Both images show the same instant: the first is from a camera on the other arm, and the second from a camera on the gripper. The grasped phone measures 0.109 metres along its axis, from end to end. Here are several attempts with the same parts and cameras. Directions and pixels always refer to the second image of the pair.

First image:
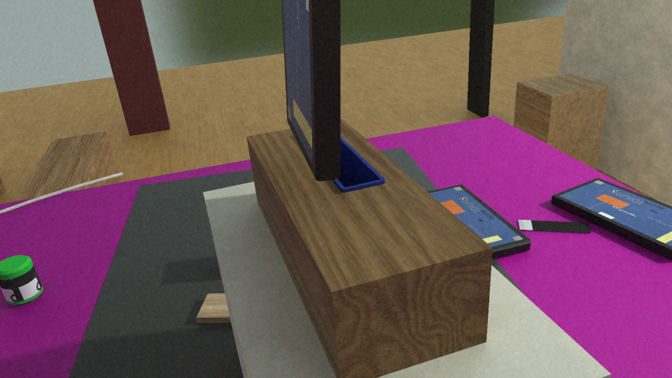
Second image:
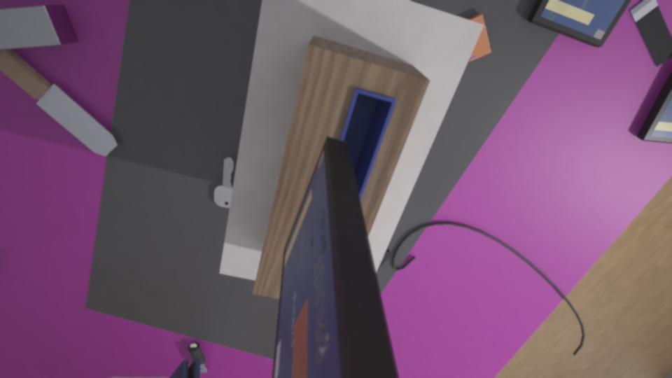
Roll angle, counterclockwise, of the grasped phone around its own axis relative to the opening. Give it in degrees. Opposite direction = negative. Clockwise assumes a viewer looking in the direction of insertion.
-5
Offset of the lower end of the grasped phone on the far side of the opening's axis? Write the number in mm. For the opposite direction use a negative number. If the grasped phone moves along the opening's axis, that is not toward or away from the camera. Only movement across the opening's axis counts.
9.5
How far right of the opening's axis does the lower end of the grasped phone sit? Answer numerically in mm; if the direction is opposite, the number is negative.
-16.6
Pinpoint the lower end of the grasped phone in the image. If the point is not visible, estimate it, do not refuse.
(313, 198)
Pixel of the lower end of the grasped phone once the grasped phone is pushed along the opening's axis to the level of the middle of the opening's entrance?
(314, 188)

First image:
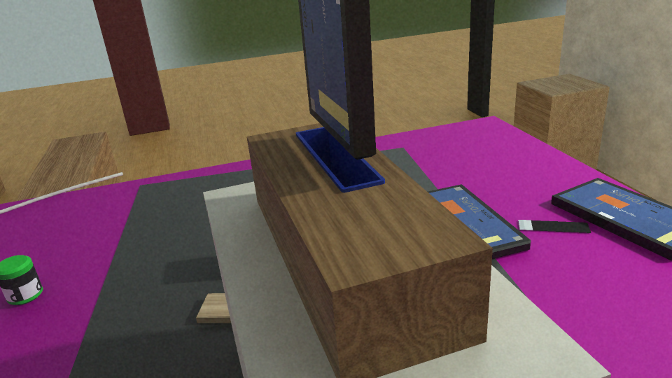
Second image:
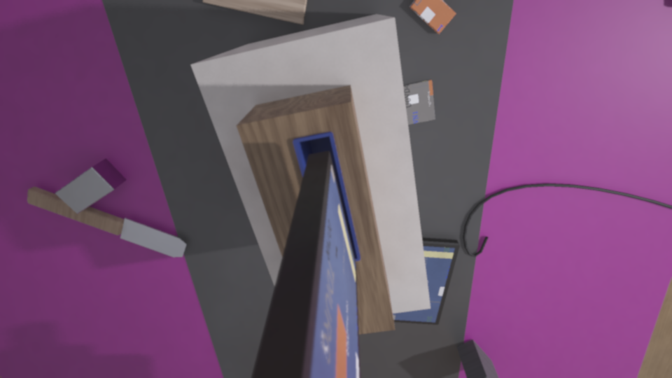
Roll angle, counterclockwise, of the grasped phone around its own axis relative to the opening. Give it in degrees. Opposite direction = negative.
0
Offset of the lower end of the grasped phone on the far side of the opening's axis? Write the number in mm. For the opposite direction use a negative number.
-0.7
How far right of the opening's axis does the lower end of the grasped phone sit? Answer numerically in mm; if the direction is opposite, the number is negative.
2.5
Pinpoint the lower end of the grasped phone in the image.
(334, 213)
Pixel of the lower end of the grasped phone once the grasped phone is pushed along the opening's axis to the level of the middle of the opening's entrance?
(335, 204)

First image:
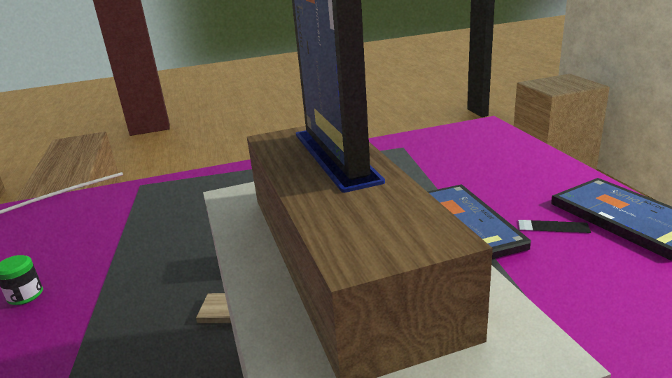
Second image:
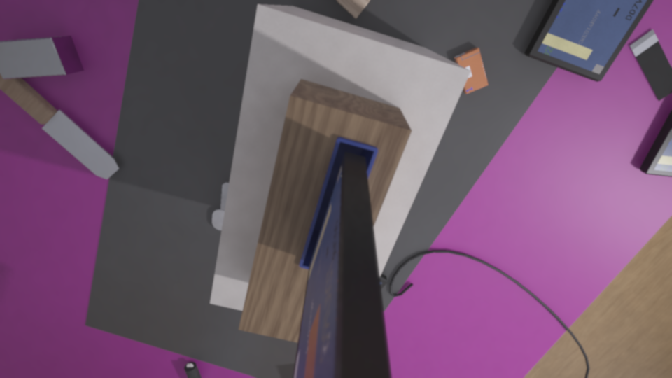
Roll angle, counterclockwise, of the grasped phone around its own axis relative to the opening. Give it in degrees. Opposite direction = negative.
0
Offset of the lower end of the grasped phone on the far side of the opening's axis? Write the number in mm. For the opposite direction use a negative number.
0.0
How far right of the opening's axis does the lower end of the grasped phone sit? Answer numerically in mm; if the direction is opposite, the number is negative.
0.0
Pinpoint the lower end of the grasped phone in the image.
(335, 213)
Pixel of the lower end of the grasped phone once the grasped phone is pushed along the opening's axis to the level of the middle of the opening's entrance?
(335, 213)

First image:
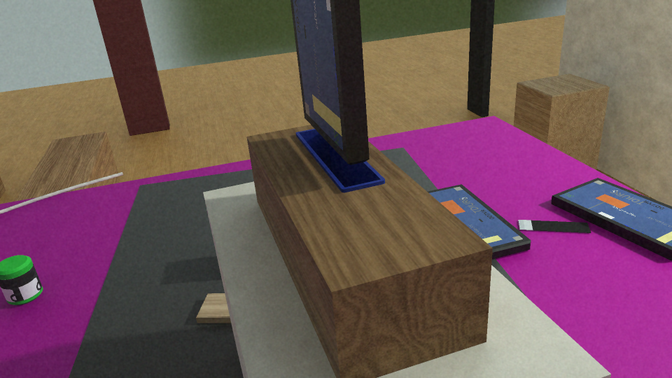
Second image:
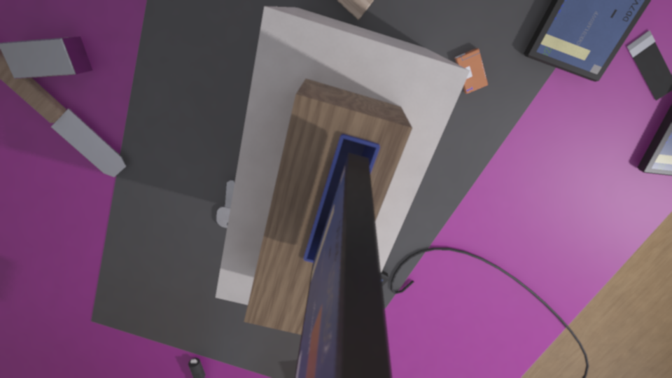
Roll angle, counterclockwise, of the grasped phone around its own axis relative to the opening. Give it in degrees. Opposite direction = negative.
0
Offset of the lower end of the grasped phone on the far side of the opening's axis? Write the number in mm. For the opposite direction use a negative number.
-0.3
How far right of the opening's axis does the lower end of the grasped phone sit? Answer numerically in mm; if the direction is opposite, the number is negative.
0.1
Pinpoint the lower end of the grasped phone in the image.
(338, 214)
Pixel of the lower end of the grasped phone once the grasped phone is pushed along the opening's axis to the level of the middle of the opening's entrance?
(338, 207)
